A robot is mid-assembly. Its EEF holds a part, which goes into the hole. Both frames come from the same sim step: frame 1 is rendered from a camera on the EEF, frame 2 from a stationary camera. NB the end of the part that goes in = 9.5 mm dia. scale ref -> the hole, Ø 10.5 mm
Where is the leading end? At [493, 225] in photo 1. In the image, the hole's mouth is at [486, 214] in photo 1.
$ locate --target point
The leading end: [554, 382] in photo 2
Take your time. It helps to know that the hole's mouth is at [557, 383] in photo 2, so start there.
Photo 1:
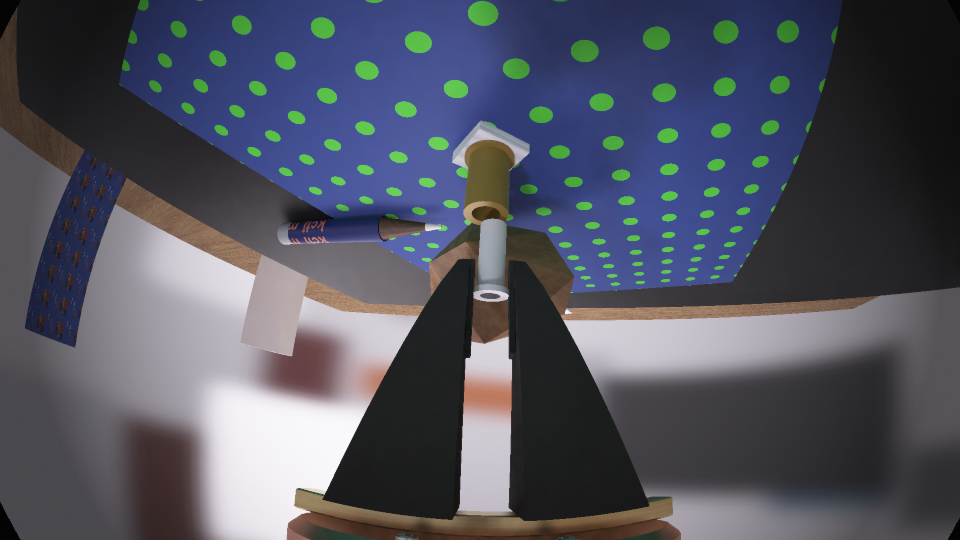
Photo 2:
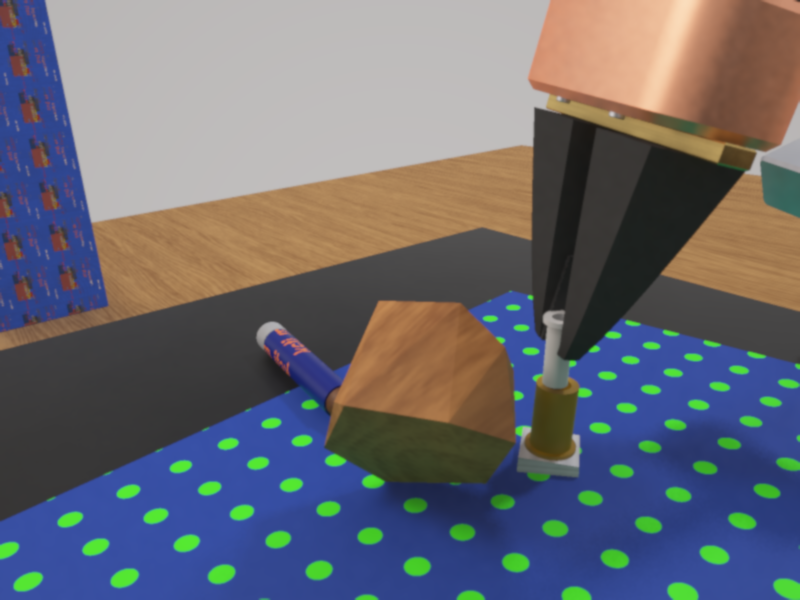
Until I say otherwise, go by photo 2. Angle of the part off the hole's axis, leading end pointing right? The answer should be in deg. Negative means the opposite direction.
+1
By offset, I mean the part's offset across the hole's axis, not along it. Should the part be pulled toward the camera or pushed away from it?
pushed
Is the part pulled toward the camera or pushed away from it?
pulled
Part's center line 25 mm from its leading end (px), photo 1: [490, 289]
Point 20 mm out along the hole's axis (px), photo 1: [482, 264]
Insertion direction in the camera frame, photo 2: [-0.03, 0.93, 0.37]
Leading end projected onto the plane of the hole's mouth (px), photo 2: [554, 388]
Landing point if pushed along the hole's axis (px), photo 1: [494, 219]
